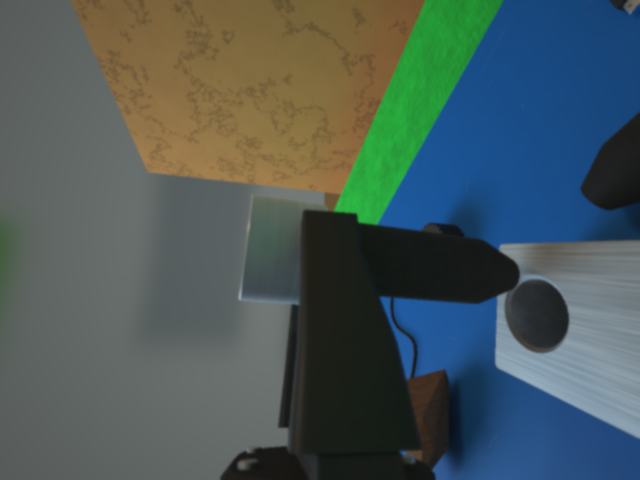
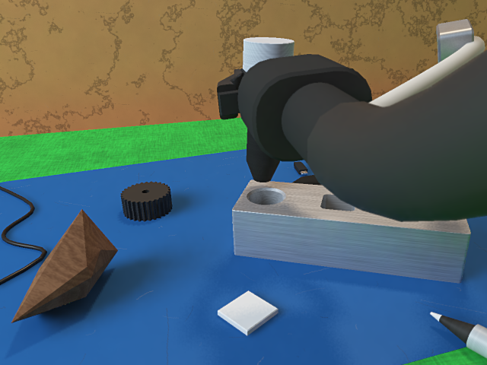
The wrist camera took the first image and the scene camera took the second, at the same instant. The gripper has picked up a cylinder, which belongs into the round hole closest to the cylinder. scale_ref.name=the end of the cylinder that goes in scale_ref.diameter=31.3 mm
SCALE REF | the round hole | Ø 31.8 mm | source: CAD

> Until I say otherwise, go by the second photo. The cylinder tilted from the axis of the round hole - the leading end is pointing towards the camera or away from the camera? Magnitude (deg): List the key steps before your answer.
If it were straight, the cylinder would be seen about 66° from end-on
It's seen about 67° from end-on
Its rear end leans 67 - 66 = 1° away from the camera, so its leading end points towards the camera
Answer: Towards, 1°
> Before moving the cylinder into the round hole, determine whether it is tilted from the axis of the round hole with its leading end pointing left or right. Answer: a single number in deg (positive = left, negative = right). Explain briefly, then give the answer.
Leading end at (262, 179)
50 mm back along its center line: (264, 127)
If it were straight, that would be at (261, 127)
The difference has a component of 3.6 px right
At about 1.12 px/mm, that's 3.6 / 1.12 = 3.2 mm
Its rear end leans asin(3.2 / 50) = 4° that way, so its leading end points left
Answer: 4
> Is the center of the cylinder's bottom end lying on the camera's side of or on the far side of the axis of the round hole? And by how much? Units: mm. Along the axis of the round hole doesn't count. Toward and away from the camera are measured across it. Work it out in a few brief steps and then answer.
The second photo: leading end at (262, 179), round hole at (266, 195)
The first photo: leading end at (505, 274), round hole at (533, 312)
Let g be the gap along the axis, d the offset away from the second photo's camera, and s the offset to the right in the second photo
s ≈ -3.5 mm
In the second photo it looks 15.9 mm out along the axis: 0.9 g + 0.44 d = 15.9
In the first photo it looks -17.7 mm across the axis (down is positive): -1.0 d - 0.09 s = -17.7
Solving: g = 8.9 mm, d = 18.0 mm
Answer: Far side, 18.0 mm
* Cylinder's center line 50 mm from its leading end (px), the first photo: (414, 264)
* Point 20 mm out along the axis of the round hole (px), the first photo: (495, 310)
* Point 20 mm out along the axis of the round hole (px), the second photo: (265, 175)
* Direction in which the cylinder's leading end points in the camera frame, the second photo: [-0.03, 0.91, 0.40]
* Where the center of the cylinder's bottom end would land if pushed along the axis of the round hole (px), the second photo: (262, 187)
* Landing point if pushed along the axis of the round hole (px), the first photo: (521, 275)
